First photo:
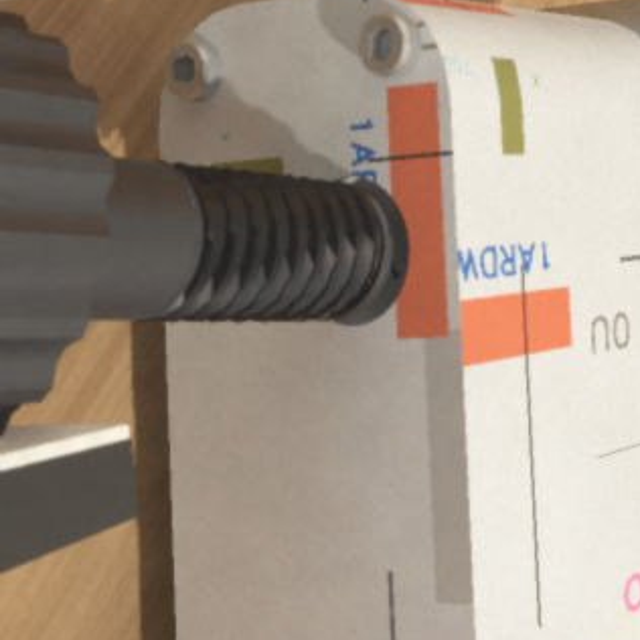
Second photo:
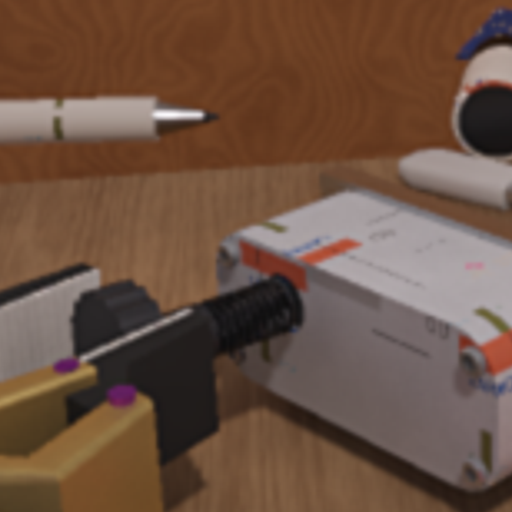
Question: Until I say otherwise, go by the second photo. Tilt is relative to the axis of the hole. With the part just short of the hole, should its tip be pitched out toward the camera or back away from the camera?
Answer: Back away from the camera
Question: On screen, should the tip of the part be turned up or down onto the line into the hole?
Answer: up
